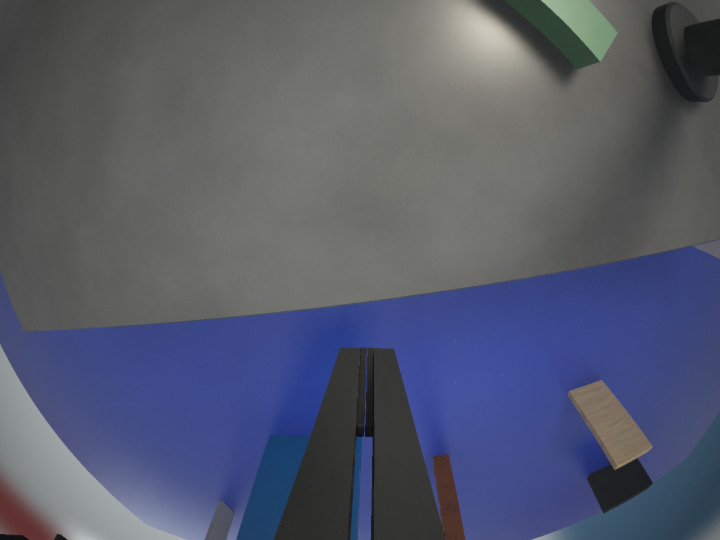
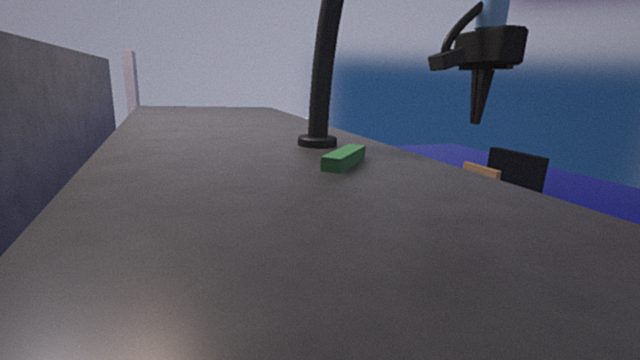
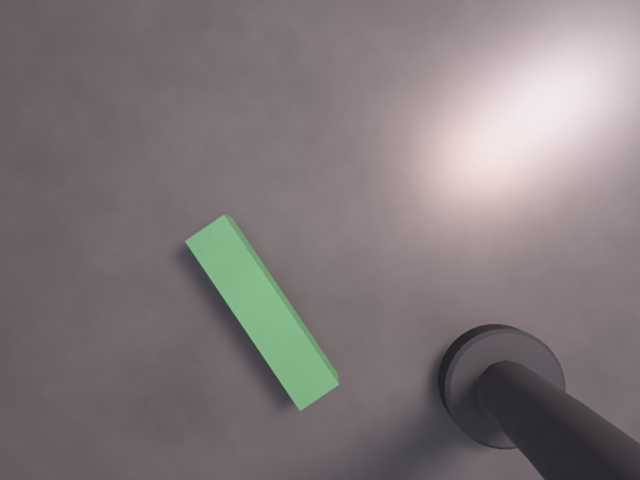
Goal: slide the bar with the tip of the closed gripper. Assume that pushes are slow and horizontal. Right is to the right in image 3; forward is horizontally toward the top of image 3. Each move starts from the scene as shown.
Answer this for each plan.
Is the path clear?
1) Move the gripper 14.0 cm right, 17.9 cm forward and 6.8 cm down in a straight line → No.
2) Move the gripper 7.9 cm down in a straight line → Yes.
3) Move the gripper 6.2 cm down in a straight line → Yes.
